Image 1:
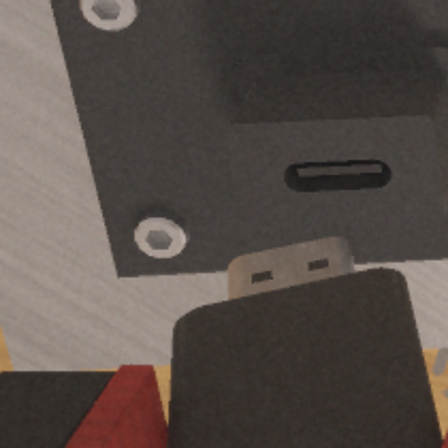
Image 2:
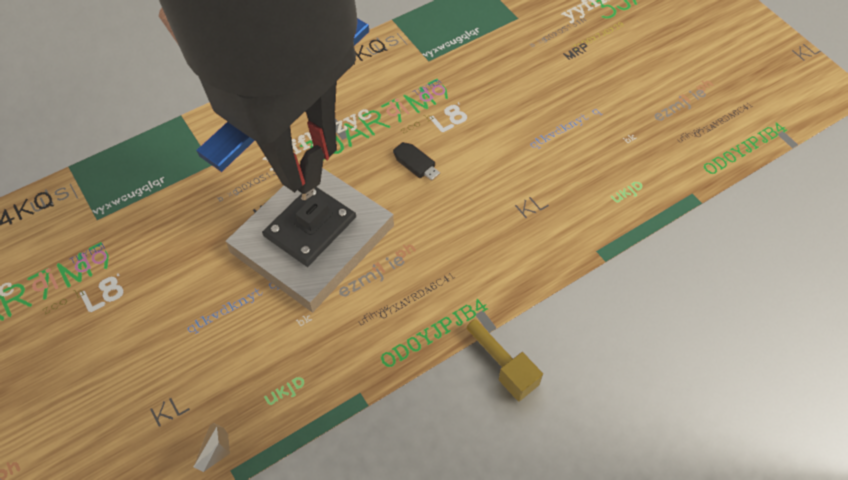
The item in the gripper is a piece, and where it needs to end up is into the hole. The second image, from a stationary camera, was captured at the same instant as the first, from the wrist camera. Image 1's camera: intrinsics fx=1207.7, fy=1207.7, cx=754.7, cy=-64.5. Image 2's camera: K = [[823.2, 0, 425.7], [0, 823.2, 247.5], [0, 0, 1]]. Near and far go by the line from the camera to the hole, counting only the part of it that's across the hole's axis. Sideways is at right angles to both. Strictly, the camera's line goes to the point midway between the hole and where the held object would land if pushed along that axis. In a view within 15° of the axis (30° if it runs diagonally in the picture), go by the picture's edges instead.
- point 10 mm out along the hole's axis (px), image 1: (305, 251)
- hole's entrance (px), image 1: (337, 175)
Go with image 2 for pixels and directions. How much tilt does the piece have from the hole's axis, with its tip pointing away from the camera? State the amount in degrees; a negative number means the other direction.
-11
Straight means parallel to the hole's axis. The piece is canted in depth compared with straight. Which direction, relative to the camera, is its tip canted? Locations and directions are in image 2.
Toward the camera
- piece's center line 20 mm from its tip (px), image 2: (310, 168)
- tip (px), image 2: (307, 196)
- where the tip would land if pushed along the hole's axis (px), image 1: (330, 166)
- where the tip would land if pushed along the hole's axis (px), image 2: (310, 208)
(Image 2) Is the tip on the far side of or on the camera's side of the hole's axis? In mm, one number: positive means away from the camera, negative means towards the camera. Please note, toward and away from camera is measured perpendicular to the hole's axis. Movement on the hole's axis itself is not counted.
0.4
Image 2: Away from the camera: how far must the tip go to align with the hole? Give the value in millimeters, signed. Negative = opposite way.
-0.4
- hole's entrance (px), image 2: (311, 209)
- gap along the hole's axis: 12.0 mm
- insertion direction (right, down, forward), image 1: [-0.08, -0.37, 0.93]
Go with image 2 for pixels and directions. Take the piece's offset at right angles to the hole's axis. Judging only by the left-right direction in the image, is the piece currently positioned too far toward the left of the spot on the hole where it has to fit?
Yes
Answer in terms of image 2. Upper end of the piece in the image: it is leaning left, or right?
right
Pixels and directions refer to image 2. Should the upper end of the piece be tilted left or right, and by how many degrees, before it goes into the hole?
Left, 14 degrees
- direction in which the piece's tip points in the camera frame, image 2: [-0.19, 0.70, 0.69]
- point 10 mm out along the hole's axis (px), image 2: (309, 198)
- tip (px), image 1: (290, 258)
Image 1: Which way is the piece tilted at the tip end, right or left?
Left
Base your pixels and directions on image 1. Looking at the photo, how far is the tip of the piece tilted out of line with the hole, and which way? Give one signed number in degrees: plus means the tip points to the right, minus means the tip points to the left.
-16°
